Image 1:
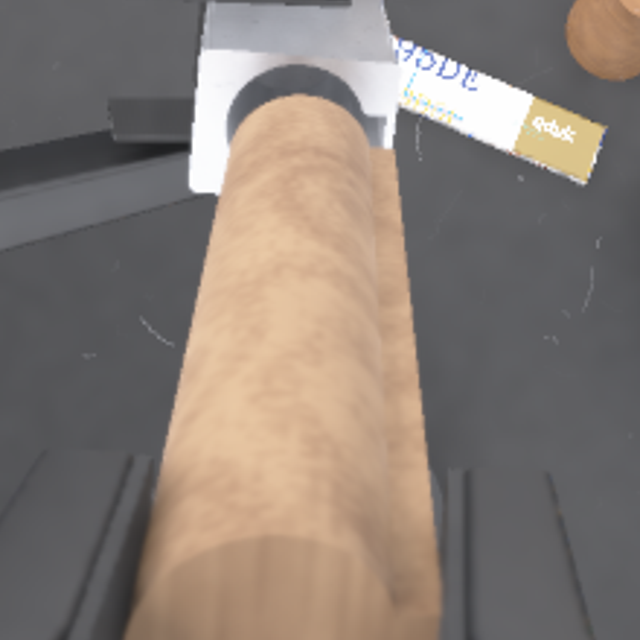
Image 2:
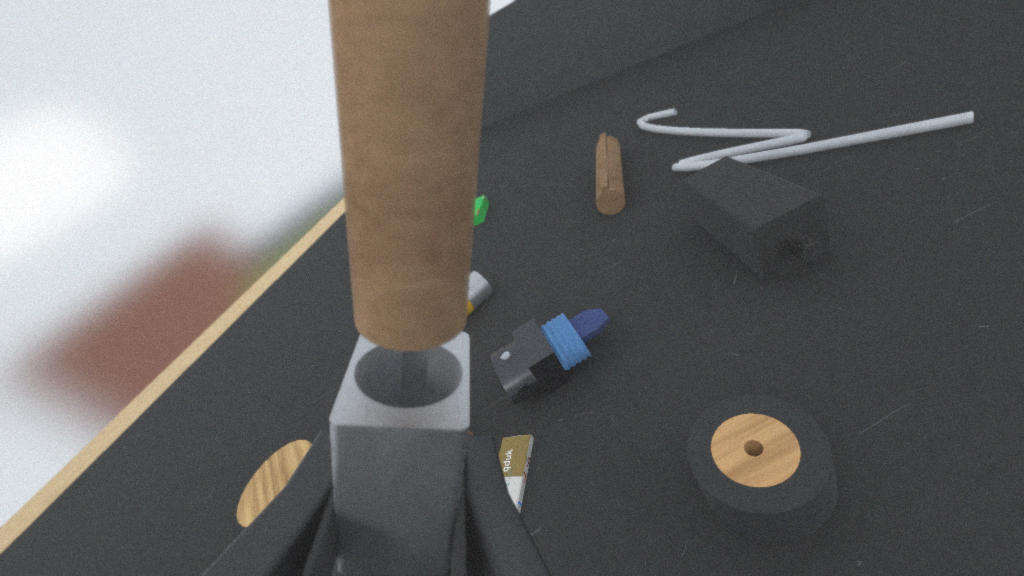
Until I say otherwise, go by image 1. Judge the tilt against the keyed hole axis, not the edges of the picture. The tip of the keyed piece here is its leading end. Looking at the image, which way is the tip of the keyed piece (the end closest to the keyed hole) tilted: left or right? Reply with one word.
right
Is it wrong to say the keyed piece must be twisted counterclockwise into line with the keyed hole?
Yes
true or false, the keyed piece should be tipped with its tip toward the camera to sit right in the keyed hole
true
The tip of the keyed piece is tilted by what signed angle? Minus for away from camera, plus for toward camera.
-3°
